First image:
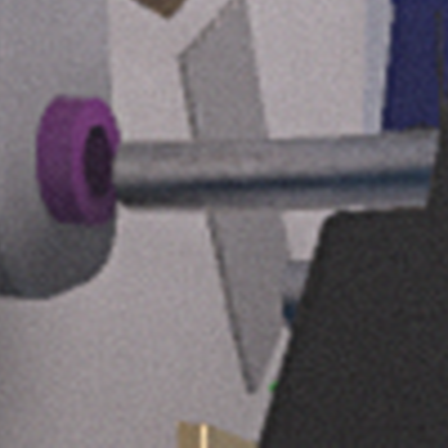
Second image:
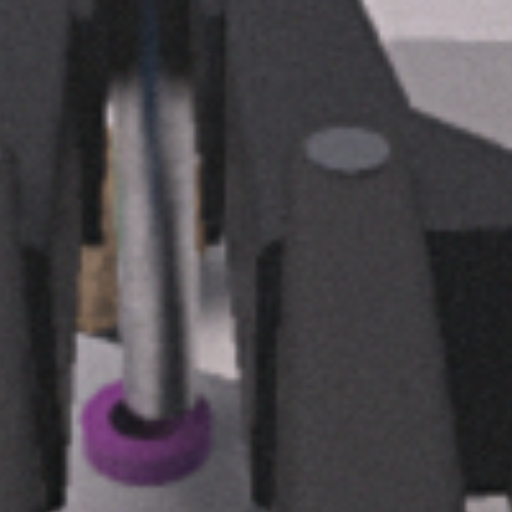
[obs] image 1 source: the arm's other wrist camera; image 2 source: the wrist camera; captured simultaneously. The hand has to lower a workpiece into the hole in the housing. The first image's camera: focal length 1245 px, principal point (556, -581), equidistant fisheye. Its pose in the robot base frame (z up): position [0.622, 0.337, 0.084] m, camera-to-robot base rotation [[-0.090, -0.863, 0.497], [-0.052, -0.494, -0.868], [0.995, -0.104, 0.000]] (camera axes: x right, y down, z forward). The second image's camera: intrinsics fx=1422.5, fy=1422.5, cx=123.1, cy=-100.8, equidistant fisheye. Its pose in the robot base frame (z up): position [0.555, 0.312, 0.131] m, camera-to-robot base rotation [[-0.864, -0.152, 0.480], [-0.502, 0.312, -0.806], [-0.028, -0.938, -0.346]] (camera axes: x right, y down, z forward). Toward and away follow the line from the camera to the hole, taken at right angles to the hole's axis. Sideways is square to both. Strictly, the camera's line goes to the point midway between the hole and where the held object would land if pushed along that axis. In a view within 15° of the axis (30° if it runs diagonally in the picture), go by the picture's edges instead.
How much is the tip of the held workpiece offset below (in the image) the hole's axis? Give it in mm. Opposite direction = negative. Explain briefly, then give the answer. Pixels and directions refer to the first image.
Tip at (127, 176), hole at (98, 162)
Gap along the axis ≈ 2.9 mm
Pushed straight in, it lands at (102, 174)
Its miss has a component of 12.5 px down in the image
Scale that way ≈ 9.41 px/mm
Offset = 12.5 / 9.41 = 1.3 mm
Answer: +1.3
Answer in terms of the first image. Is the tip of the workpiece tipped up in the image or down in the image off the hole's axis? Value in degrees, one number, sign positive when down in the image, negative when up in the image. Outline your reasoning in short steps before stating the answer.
Tip at (127, 176)
20 mm back along its center line: (321, 173)
If it were straight, that would be at (320, 180)
The difference has a component of 6.4 px up in the image
At about 9.74 px/mm, that's 6.4 / 9.74 = 0.7 mm
Its back end leans asin(0.7 / 20) = 2° that way, so its tip points down in the image
Answer: +2
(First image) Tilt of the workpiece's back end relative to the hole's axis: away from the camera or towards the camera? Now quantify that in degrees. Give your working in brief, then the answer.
If it were straight, the workpiece would be seen about 68° from end-on
It's seen about 70° from end-on
Its back end leans 70 - 68 = 2° away from the camera, so its tip points towards the camera
Answer: Away, 2°
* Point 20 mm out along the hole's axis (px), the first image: (288, 167)
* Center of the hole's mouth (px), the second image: (146, 416)
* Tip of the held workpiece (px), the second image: (161, 395)
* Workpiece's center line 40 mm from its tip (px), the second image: (149, 44)
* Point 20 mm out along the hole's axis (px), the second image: (142, 262)
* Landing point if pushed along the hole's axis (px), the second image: (161, 416)
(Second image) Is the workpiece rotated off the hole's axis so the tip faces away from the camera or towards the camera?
Towards
